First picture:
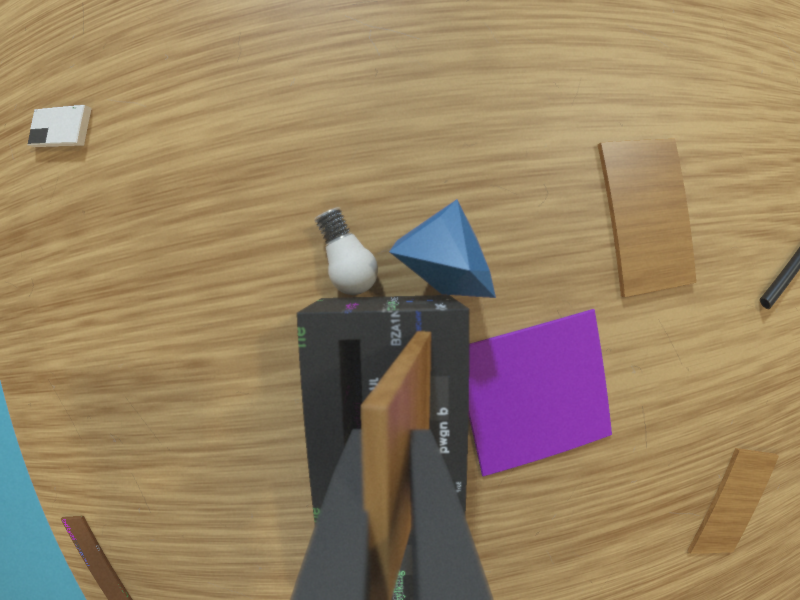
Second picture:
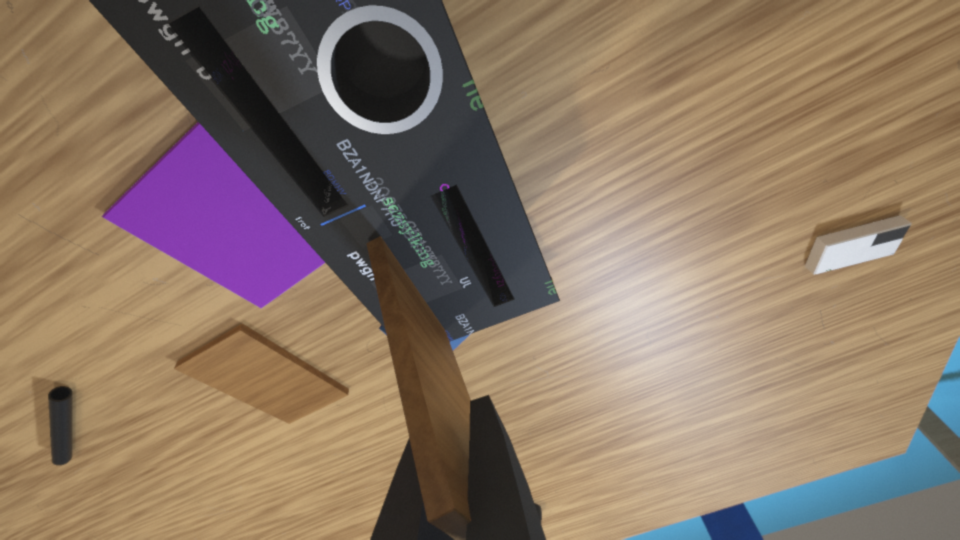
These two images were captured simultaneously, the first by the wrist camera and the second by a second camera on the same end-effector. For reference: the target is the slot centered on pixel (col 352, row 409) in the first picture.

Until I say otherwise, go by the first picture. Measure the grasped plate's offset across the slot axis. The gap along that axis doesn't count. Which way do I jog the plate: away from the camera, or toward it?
away
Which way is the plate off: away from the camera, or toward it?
toward
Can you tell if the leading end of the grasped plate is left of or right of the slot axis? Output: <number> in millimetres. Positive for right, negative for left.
22.1
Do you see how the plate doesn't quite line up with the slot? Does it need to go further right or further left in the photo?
It needs to go further left.
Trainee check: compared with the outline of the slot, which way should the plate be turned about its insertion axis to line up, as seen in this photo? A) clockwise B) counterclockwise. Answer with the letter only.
B
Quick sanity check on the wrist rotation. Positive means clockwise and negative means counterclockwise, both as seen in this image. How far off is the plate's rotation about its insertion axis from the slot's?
2°
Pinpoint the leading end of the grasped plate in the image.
(423, 398)
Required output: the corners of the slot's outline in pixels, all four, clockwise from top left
(338, 340), (359, 339), (365, 471), (346, 471)
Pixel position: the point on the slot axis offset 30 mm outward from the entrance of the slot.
(342, 448)
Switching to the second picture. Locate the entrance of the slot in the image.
(477, 253)
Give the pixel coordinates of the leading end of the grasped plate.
(410, 291)
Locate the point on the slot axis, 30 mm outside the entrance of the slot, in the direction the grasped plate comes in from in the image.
(497, 339)
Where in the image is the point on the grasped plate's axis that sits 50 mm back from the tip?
(458, 447)
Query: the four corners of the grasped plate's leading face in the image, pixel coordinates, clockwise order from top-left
(366, 243), (380, 235), (445, 330), (434, 336)
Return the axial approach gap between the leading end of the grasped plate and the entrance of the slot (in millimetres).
0.6 mm
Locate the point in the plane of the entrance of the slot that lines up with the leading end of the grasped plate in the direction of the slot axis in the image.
(410, 290)
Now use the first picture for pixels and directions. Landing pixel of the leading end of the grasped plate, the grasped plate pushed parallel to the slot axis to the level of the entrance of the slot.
(423, 397)
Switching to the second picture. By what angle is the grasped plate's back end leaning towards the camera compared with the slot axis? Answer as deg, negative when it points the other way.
3
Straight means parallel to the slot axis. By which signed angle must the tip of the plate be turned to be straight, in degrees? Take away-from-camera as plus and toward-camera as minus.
-3°
